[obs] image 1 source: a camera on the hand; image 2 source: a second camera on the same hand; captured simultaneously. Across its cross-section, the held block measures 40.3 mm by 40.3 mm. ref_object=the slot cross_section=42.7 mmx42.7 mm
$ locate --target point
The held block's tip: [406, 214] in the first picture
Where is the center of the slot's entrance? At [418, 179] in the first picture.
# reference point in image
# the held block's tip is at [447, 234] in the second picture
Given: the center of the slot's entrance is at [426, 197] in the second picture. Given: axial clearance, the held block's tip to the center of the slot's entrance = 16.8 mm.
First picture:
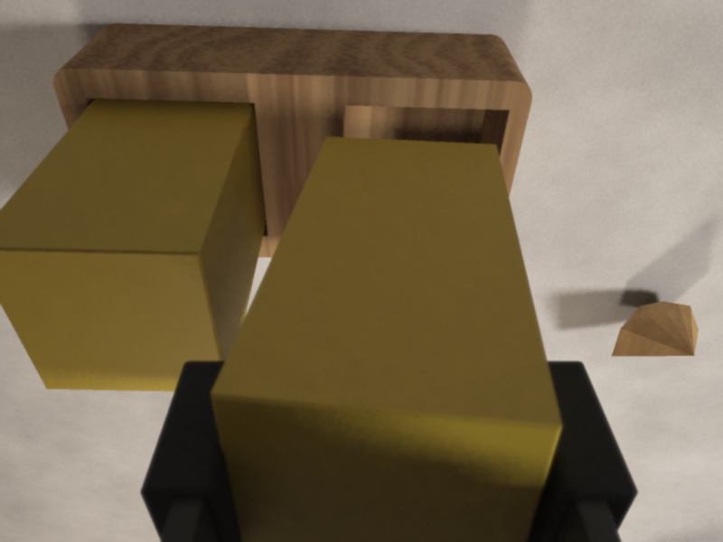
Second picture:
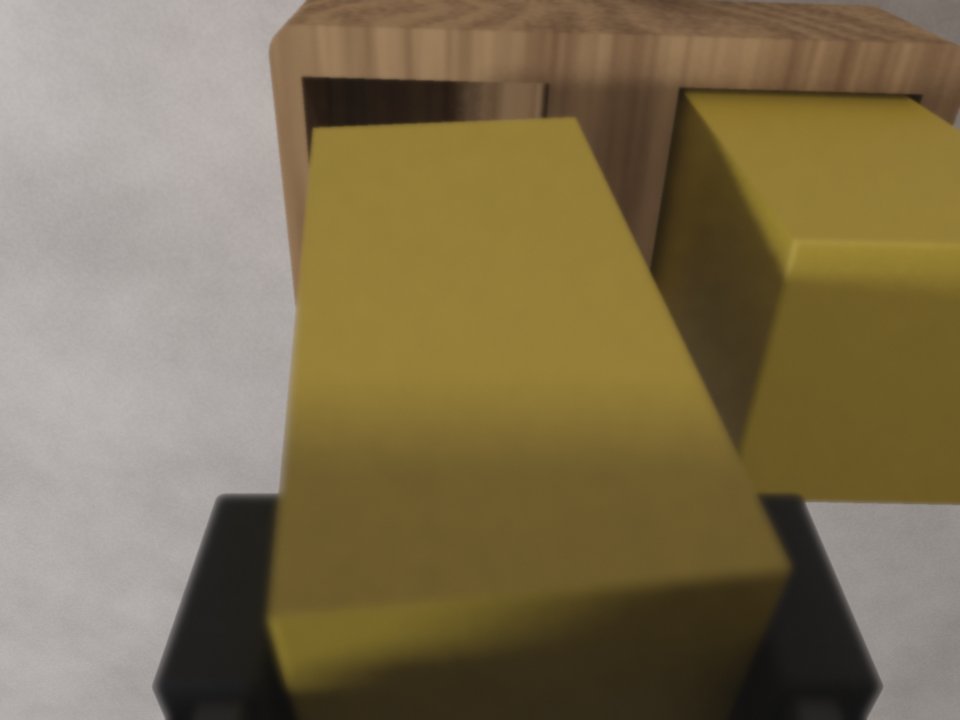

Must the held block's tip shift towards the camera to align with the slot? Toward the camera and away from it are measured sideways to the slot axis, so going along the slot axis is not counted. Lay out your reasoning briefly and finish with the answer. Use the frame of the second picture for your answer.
The second picture: tip at [447, 234], slot at [426, 197]
The first picture: tip at [406, 214], slot at [418, 179]
Let g be the gap along the axis, d the offset away from the second picture's camera, and s the offset to the right in the second picture
s ≈ 4.4 mm
In the second picture it looks 5.7 mm out along the axis: 0.38 g + 0.92 d - 0.03 s = 5.7
In the first picture it looks 8.3 mm out along the axis: 0.53 g - 0.81 d - 0.25 s = 8.3
Solving: g = 16.8 mm, d = -0.6 mm
Answer: No
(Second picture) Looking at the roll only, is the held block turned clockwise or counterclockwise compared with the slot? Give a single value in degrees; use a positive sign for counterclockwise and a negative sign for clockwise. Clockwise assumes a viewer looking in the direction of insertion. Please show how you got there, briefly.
Across its tip, its midline runs from [330, 240] to [562, 228]
Matched to the slot, that would run from [330, 237] to [562, 231]
So it's rolled about 2° counterclockwise
Answer: 2
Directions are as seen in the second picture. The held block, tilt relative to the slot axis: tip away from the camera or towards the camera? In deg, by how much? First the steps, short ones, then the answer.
If it were straight, the held block would be seen about 25° from end-on
It's seen about 32° from end-on
Its back end leans 32 - 25 = 7° away from the camera, so its tip points towards the camera
Answer: 7° towards
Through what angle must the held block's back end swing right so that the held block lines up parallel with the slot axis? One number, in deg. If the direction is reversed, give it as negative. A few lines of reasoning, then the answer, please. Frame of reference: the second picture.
Tip at [447, 234]
50 mm back along its center line: [481, 446]
If it were straight, that would be at [436, 411]
The difference has a component of 50.2 px right
At about 8.23 px/mm, that's 50.2 / 8.23 = 6.1 mm
Its back end leans asin(6.1 / 50) = 7° that way, so its tip points left
Answer: -7
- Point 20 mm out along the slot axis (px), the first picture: [424, 221]
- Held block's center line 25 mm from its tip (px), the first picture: [401, 267]
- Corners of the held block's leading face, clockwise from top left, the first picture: [328, 137], [494, 145], [474, 282], [332, 272]
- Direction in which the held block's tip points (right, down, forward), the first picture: [0.11, -0.56, 0.82]
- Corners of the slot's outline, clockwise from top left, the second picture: [301, 76], [549, 83], [533, 299], [320, 294]
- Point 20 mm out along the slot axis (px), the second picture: [420, 243]
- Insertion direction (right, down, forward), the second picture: [0.00, -0.55, 0.83]
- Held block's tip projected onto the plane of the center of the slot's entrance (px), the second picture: [450, 196]
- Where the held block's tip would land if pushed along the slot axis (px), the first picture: [402, 179]
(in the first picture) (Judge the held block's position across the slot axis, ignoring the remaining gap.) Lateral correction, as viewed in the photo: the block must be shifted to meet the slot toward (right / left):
Right
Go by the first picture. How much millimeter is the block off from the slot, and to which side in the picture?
4.5 mm to the left
